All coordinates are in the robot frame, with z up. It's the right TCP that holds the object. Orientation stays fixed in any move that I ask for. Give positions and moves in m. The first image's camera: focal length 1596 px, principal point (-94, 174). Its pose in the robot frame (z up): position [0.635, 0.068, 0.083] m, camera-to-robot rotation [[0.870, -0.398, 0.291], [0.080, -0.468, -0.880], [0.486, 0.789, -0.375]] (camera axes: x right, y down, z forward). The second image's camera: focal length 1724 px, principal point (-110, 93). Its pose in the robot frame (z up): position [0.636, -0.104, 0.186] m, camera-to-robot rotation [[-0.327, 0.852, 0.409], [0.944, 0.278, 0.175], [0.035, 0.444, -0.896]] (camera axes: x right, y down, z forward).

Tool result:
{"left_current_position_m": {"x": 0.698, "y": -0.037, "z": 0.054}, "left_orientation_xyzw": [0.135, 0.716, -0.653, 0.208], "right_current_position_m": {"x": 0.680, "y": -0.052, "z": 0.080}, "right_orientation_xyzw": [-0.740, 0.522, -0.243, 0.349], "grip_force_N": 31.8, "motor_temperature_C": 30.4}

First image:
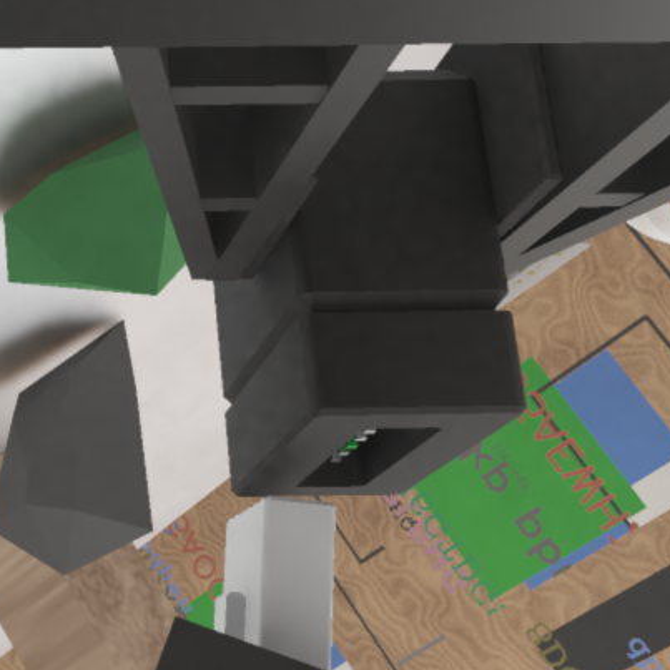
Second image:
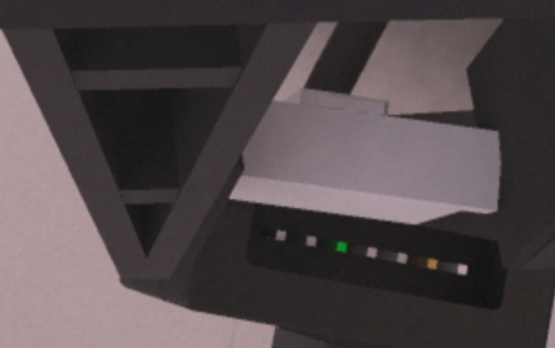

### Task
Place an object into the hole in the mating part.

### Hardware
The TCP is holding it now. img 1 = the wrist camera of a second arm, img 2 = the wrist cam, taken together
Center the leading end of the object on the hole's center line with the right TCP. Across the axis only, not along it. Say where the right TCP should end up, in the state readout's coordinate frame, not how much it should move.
{"x": 0.683, "y": -0.043, "z": 0.083}
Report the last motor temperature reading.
30.4 C
